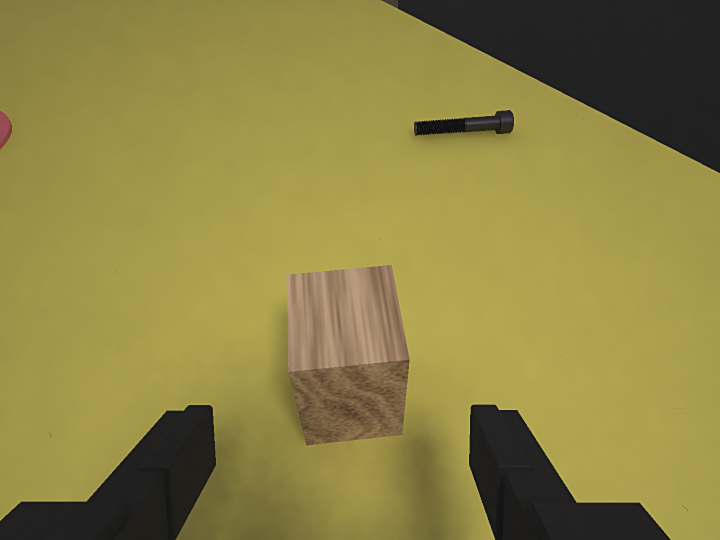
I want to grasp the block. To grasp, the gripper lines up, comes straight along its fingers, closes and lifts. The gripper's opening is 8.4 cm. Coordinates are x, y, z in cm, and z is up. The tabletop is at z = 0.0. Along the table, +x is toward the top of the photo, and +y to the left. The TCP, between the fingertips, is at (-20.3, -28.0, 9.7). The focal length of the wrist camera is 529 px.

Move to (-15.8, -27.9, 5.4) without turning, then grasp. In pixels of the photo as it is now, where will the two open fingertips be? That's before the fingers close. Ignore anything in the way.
(253, 379) and (441, 378)

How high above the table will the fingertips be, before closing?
5.4 cm

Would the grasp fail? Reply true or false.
false

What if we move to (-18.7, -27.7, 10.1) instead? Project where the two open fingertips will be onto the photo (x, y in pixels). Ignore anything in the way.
(212, 387) and (455, 386)

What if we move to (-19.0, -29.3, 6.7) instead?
(272, 435) and (489, 435)

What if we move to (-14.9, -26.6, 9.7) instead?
(204, 306) and (415, 305)

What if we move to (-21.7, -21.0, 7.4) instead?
(25, 503) and (264, 503)
